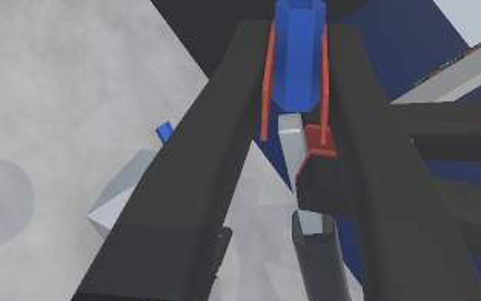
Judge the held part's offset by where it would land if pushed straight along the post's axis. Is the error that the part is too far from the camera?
Yes

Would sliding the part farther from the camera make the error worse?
Yes

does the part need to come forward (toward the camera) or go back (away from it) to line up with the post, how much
forward, 1.4 mm

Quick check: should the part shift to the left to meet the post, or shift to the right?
It should shift to the left.

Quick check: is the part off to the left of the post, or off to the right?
It's off to the right.

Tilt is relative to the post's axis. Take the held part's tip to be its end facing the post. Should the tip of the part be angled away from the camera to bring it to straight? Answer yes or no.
yes

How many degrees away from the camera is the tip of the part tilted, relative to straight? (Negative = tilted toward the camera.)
-15°

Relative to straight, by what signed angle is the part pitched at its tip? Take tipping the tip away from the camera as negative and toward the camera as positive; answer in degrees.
+15°

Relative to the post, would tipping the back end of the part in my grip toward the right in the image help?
No

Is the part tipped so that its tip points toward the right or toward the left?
Its tip points toward the left.

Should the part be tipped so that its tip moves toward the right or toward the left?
Its tip should move toward the right.
